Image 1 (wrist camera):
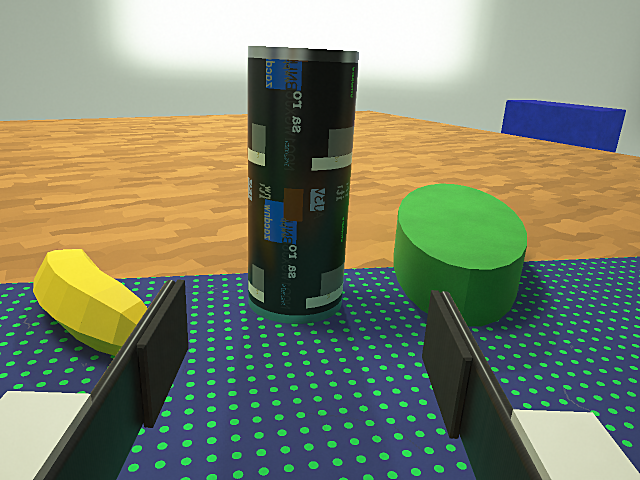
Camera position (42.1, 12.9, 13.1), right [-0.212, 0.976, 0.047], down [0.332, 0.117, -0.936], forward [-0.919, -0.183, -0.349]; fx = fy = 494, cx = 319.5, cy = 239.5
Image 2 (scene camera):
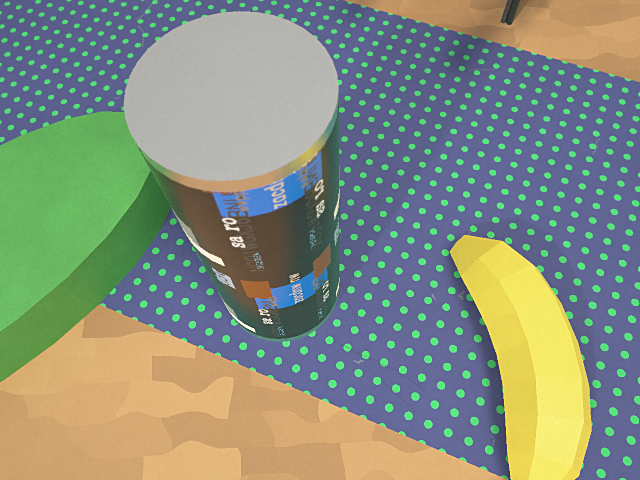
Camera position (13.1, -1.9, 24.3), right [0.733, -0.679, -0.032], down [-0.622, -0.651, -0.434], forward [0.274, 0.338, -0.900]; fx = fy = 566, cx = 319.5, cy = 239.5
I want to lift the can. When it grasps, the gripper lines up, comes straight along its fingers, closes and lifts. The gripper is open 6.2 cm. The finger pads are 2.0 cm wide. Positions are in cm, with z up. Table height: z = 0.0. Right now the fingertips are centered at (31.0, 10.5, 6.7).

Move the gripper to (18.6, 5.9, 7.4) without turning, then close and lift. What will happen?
A finger hits the can on the way in.

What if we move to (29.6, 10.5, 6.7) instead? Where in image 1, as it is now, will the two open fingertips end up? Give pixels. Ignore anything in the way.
(210, 290) and (426, 299)

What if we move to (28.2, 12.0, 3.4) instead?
(273, 369) and (460, 376)

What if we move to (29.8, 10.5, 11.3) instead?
(201, 126) and (449, 138)

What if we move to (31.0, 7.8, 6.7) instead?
(95, 300) and (326, 309)

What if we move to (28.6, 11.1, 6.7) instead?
(243, 279) and (447, 287)

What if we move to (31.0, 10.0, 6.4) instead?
(171, 321) and (406, 330)
